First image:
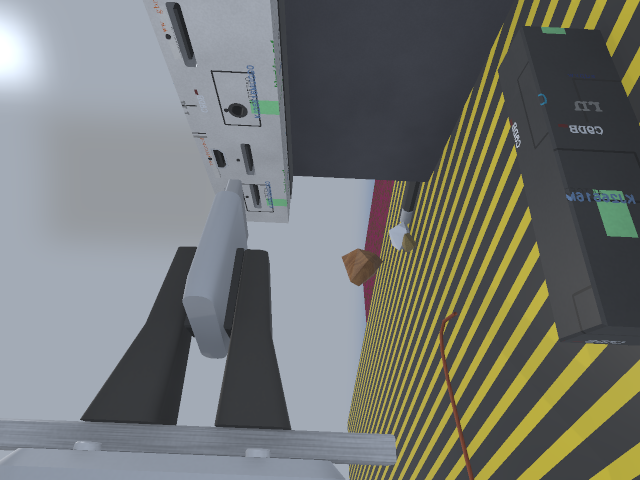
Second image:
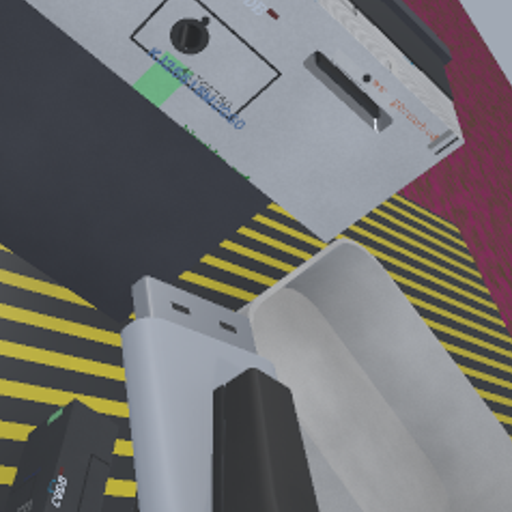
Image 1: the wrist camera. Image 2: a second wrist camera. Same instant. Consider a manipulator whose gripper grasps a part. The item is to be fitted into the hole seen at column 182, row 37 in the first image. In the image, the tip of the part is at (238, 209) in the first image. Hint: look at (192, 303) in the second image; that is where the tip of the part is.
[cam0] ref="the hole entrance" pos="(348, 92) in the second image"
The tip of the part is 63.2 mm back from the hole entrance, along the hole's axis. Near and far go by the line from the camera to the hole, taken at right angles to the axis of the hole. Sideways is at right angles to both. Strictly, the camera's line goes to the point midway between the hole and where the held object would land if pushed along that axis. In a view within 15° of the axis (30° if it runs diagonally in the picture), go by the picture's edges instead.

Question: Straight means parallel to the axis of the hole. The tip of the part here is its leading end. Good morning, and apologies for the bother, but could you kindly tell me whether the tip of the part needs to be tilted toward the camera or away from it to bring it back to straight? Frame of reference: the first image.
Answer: Toward

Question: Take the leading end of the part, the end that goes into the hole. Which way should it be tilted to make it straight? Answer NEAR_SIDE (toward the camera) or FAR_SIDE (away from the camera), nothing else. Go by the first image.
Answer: NEAR_SIDE

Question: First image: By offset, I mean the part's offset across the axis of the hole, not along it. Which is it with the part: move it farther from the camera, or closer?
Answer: Move it closer to the camera, 7 mm.

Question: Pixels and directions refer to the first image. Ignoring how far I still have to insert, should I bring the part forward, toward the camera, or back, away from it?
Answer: I should bring it forward.

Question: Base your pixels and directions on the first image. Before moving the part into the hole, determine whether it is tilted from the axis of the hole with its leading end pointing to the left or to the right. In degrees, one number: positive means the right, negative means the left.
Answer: +6

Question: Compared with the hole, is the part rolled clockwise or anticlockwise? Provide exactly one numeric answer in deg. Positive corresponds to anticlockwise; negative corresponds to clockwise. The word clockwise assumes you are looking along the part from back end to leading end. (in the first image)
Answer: 0
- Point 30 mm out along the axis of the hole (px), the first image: (165, 95)
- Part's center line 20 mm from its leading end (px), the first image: (227, 253)
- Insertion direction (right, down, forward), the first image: [0.04, -0.89, 0.46]
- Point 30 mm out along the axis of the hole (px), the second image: (357, 167)
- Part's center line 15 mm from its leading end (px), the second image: (205, 375)
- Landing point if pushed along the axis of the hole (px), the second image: (215, 118)
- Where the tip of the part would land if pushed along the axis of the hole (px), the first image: (258, 78)

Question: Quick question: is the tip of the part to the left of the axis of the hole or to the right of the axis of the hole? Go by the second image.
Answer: Left

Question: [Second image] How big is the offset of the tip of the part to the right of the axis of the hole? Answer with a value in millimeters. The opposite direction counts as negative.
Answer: -31

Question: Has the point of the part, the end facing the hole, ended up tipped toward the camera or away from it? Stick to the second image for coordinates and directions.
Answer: Toward the camera

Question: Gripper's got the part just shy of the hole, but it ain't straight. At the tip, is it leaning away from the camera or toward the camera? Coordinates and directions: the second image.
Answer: Toward

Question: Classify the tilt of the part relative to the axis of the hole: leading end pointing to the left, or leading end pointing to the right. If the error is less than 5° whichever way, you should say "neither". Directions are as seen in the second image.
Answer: Left

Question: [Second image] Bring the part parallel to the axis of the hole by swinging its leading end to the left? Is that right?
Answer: No
